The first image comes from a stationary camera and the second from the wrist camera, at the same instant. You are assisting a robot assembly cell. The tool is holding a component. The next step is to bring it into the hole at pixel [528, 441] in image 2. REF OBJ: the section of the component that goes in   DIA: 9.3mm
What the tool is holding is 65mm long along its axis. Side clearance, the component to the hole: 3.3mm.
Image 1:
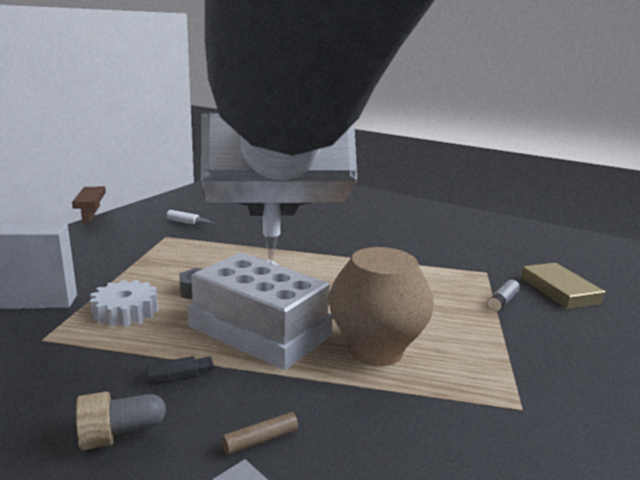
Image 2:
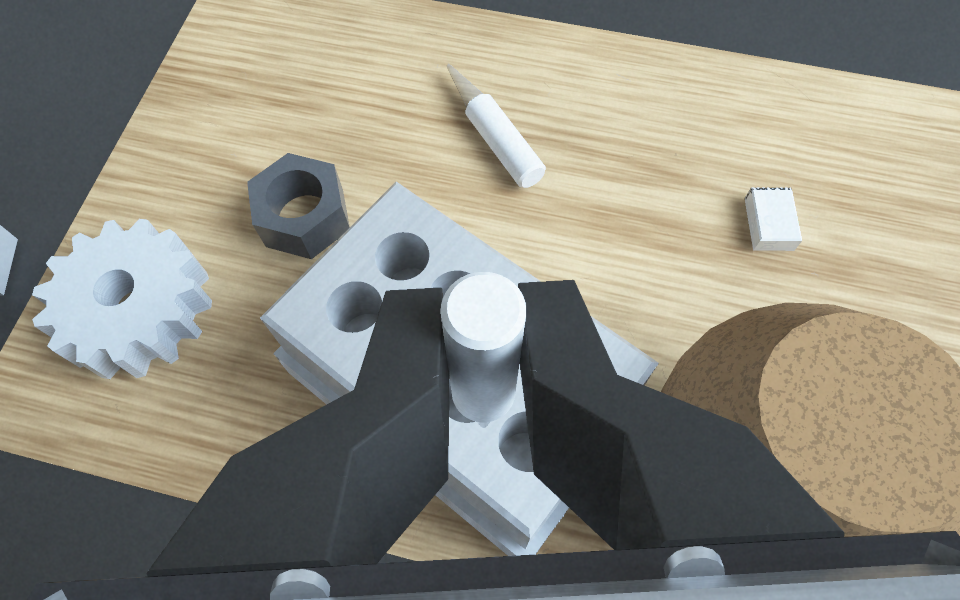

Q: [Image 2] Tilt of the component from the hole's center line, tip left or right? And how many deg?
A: 1 deg left

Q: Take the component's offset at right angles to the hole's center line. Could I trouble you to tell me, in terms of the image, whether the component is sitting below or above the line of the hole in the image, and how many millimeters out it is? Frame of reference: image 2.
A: Below, 2 mm

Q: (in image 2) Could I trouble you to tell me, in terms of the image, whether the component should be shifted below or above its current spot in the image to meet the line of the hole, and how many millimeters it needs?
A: Above, 2 mm

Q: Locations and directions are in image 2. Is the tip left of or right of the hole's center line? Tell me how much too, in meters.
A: 0.012 m left

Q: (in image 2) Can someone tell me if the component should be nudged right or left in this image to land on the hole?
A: It should be nudged right.
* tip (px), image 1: (270, 264)
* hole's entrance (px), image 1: (285, 294)
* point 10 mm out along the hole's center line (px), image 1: (285, 282)
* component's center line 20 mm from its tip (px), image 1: (271, 239)
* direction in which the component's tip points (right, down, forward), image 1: [-0.06, 0.93, 0.37]
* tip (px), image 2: (483, 423)
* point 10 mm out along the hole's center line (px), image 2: (530, 431)
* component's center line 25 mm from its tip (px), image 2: (483, 390)
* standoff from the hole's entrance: 0.026 m
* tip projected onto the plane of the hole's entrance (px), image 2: (484, 449)
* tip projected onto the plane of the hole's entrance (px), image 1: (270, 295)
